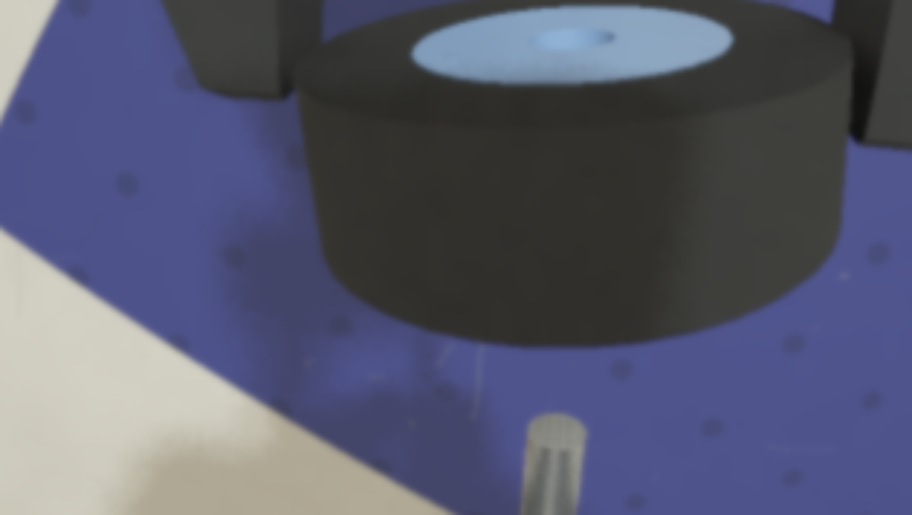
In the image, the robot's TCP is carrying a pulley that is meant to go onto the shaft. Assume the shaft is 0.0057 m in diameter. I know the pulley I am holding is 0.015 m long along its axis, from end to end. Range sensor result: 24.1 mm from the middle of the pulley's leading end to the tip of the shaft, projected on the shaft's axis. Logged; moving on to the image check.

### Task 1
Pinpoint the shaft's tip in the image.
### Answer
x=557, y=431
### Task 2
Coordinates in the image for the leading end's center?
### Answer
x=580, y=215
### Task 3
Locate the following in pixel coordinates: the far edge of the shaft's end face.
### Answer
x=558, y=413
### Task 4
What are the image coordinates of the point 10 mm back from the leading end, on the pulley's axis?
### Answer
x=574, y=98
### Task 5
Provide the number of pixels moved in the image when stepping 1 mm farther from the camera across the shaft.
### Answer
6.3
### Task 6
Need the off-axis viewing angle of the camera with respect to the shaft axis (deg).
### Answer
52
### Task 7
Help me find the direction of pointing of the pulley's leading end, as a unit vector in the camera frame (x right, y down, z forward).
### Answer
[0.06, 0.91, 0.41]
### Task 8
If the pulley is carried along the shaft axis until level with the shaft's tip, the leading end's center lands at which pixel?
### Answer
x=557, y=444
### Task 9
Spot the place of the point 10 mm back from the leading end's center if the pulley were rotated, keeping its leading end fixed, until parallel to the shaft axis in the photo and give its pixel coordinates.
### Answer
x=591, y=99
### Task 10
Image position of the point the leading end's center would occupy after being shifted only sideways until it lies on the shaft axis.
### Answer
x=579, y=205
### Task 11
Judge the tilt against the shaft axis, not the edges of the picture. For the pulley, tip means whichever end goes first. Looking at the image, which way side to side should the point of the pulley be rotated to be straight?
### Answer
Left
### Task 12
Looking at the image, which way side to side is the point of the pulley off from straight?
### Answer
Right
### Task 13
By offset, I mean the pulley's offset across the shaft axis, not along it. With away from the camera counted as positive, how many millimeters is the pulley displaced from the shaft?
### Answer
-2.0 mm
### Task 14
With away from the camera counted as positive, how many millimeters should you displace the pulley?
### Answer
2.0 mm
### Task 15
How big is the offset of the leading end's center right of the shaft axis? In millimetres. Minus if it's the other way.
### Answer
+0.1
